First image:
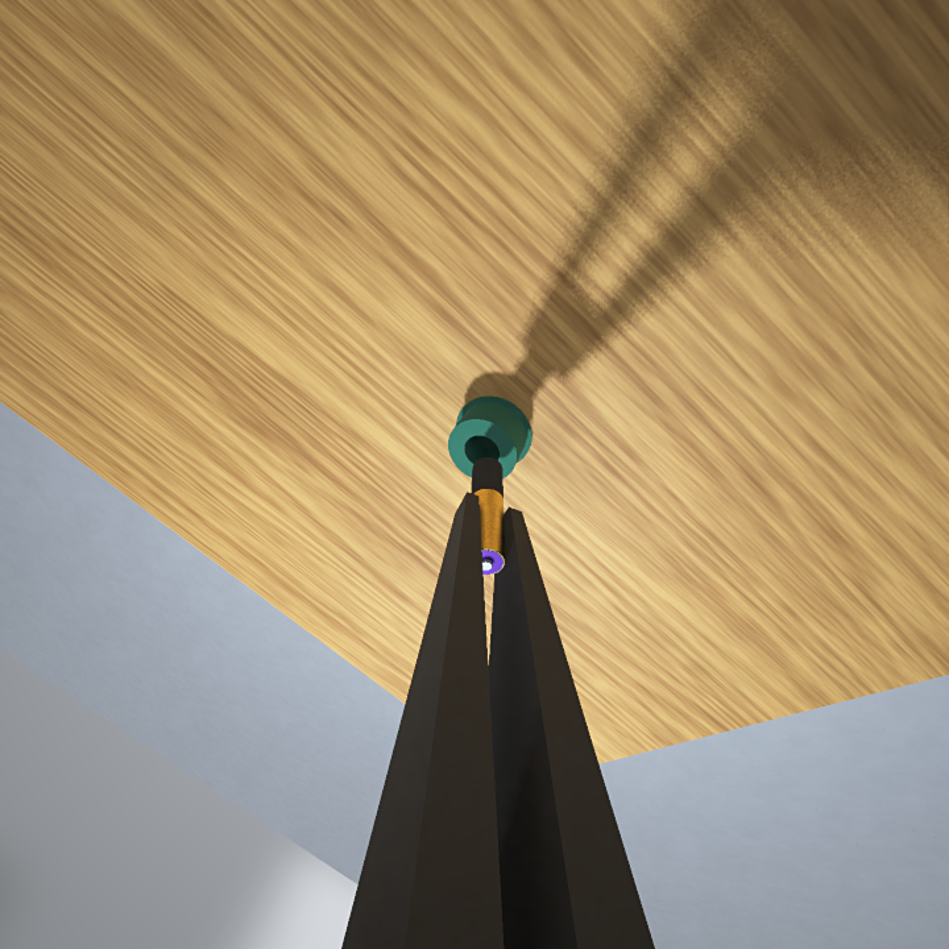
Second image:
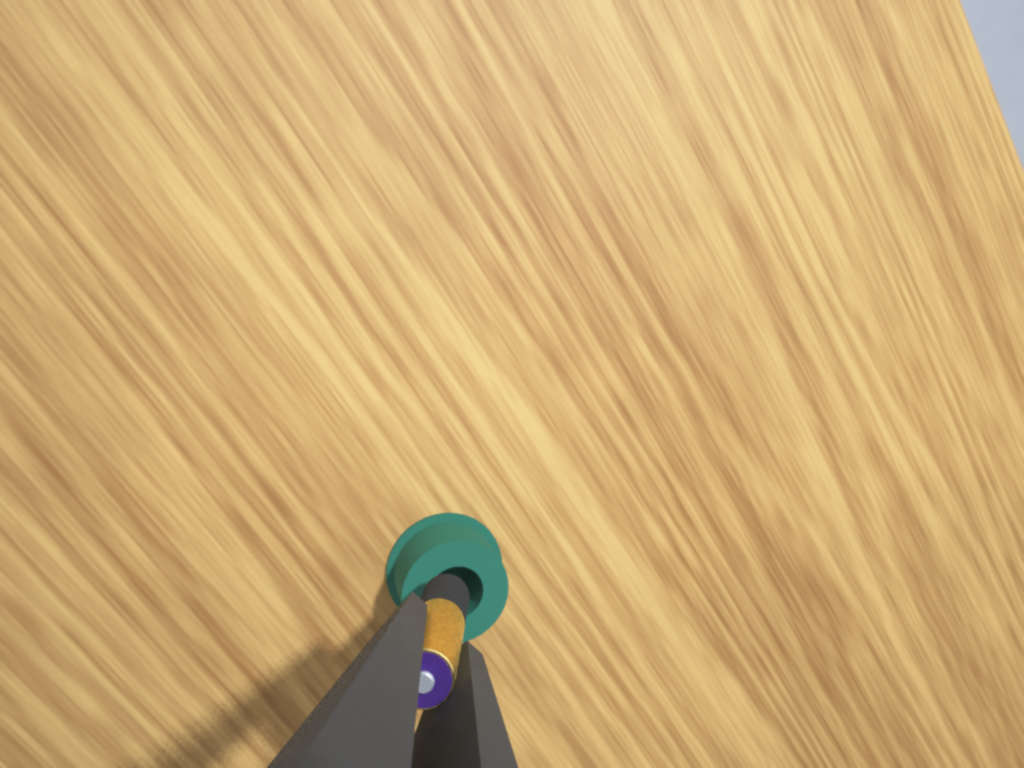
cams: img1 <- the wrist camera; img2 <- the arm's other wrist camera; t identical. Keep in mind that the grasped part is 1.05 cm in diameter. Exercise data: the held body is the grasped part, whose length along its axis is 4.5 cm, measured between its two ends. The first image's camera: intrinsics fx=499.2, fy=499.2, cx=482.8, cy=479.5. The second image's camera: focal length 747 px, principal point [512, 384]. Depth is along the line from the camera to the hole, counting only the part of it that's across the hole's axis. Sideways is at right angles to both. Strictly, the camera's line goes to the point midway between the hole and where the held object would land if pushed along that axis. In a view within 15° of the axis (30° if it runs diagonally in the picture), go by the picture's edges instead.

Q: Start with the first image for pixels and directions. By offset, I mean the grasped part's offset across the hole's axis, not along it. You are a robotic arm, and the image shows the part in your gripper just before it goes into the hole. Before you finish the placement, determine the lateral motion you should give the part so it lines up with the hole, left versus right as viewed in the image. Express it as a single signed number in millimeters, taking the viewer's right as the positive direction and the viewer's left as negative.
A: -4.8 mm

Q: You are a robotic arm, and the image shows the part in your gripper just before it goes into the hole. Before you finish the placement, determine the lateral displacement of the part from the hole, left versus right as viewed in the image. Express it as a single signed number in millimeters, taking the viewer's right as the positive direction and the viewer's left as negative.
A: +4.8 mm

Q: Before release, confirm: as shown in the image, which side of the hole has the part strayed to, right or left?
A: Right

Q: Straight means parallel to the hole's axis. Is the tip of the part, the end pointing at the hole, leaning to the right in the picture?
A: No
